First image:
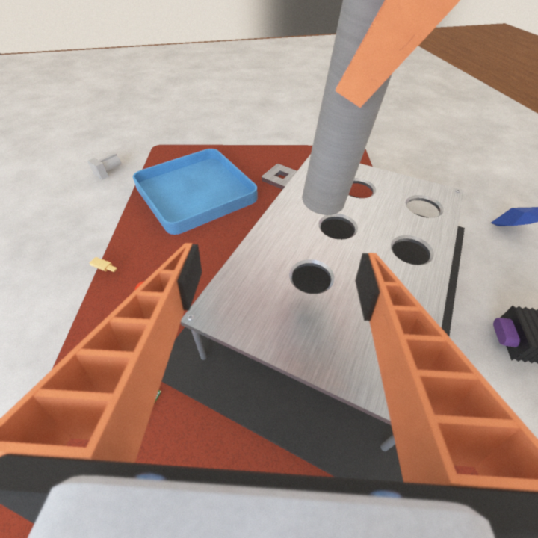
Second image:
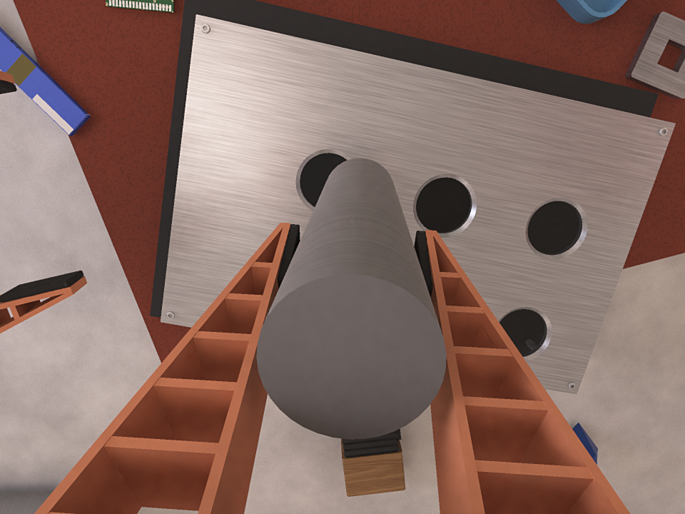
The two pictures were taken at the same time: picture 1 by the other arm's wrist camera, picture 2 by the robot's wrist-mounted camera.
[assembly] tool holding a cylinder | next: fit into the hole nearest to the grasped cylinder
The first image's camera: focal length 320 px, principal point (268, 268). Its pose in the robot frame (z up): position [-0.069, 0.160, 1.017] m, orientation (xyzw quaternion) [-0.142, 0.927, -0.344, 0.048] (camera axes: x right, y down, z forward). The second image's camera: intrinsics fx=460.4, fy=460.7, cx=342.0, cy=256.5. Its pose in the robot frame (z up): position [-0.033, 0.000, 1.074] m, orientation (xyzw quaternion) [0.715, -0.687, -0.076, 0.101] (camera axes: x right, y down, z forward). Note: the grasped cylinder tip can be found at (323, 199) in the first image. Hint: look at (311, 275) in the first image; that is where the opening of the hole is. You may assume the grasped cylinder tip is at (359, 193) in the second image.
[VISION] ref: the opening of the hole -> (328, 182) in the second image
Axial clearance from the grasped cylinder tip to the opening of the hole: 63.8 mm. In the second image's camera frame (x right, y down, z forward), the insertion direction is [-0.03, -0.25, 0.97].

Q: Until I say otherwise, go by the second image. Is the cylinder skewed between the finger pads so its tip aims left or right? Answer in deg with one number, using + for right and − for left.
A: 0
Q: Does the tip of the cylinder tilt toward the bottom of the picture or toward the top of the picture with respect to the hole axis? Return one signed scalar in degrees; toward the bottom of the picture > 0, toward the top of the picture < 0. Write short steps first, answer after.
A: Tip at (359, 193)
50 mm back along its center line: (357, 227)
If it were straight, that would be at (370, 212)
The difference has a component of 14.6 px toward the bottom of the picture
At about 3.3 px/mm, that's 14.6 / 3.3 = 4.4 mm
Its rear end leans asin(4.4 / 50) = 5° that way, so its tip points toward the top of the picture
Answer: -5
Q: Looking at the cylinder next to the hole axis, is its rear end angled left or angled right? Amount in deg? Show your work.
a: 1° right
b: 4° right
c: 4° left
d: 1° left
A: Tip at (359, 193)
50 mm back along its center line: (357, 227)
If it were straight, that would be at (370, 212)
The difference has a component of 12.6 px left
At about 3.33 px/mm, that's 12.6 / 3.33 = 3.8 mm
Its rear end leans asin(3.8 / 50) = 4° that way, so its tip points right
Answer: c
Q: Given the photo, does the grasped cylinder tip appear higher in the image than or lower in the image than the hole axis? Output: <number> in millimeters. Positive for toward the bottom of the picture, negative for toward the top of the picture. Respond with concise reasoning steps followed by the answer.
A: Tip at (359, 193), hole at (328, 182)
Gap along the axis ≈ 63.8 mm
Pushed straight in, it lands at (351, 179)
Its miss has a component of 2.7 px toward the top of the picture
Scale that way ≈ 1.88 px/mm
Offset = 2.7 / 1.88 = 1.4 mm
Answer: -1.4
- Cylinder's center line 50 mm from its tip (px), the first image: (343, 128)
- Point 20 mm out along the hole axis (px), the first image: (314, 258)
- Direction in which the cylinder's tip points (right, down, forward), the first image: [-0.07, 0.57, 0.82]
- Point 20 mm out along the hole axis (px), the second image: (328, 186)
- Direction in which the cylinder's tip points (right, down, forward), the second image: [0.05, -0.33, 0.94]
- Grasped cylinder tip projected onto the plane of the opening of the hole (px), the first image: (312, 264)
